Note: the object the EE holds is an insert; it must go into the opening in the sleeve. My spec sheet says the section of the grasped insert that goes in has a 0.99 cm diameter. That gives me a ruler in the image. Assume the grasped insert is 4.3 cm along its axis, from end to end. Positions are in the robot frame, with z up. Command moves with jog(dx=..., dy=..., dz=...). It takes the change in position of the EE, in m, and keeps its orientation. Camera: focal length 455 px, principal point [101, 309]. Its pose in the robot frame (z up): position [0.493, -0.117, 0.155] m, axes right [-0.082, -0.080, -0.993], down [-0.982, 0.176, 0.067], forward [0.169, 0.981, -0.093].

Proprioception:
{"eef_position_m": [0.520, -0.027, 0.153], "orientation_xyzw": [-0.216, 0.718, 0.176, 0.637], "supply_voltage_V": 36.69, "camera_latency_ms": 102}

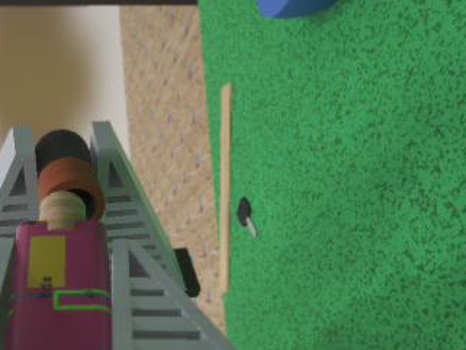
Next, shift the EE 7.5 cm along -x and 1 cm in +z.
jog(dx=-0.075, dy=0.000, dz=0.010)

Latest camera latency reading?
102 ms
